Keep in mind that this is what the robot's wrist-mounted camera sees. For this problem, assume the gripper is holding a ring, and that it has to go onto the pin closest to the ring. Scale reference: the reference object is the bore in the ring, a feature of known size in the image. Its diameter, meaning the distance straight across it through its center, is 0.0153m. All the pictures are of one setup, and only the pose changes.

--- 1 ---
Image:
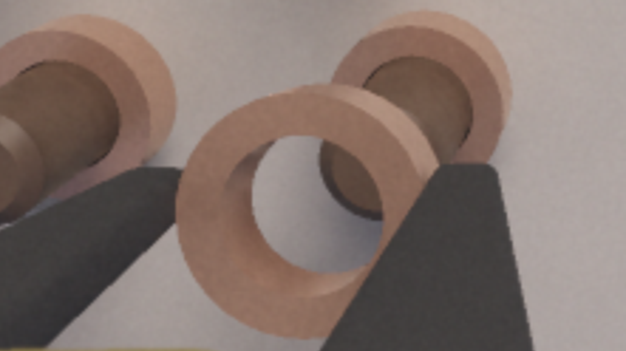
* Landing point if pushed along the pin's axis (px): (375,134)
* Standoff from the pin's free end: 22.5 mm

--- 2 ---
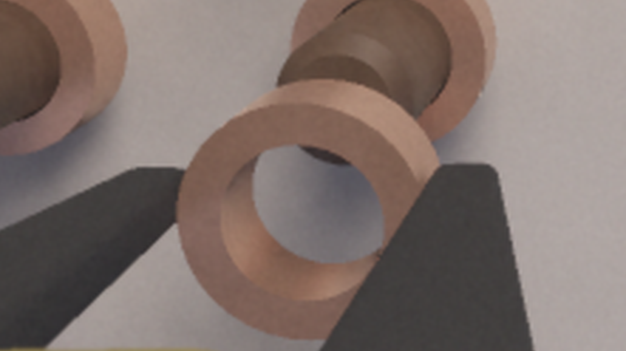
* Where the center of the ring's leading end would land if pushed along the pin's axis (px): (342,175)
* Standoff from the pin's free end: 5.8 mm

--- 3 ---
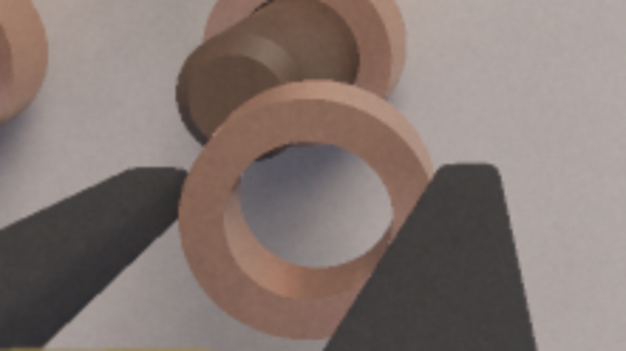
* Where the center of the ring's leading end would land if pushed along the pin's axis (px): (345,162)
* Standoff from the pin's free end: 11.7 mm

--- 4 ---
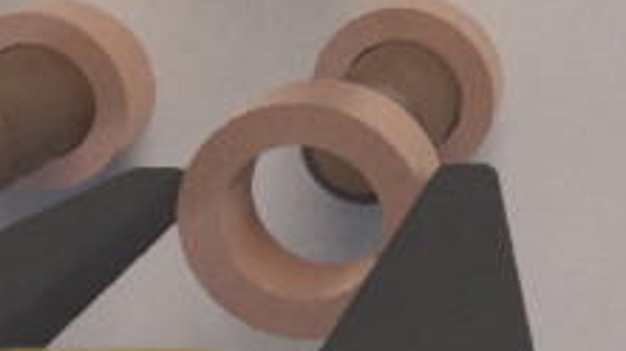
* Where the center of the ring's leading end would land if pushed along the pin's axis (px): (363,149)
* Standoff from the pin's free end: 15.8 mm

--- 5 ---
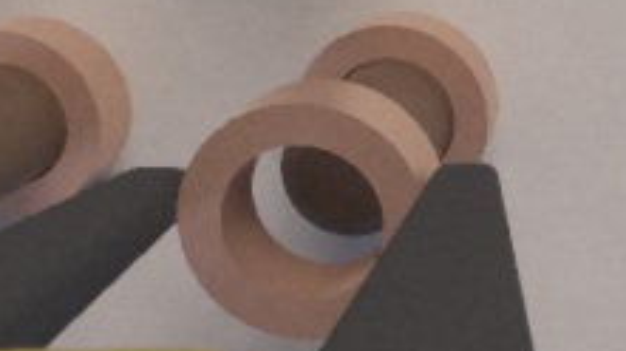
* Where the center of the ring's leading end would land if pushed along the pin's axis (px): (342,175)
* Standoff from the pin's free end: 5.7 mm

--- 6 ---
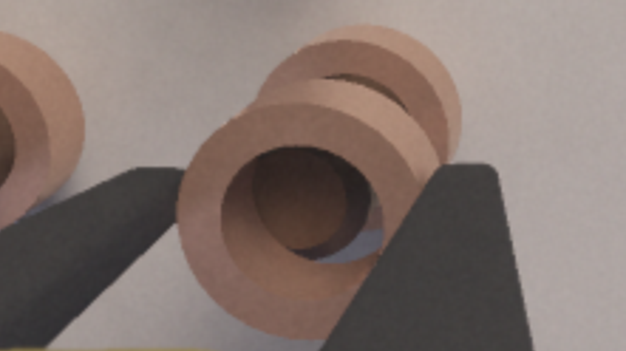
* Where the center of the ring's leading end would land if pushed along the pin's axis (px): (329,191)
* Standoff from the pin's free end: 0.2 mm

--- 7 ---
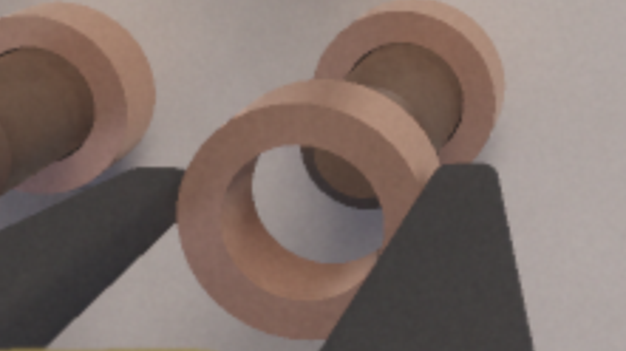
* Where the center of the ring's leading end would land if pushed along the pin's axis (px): (361,152)
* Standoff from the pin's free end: 14.7 mm
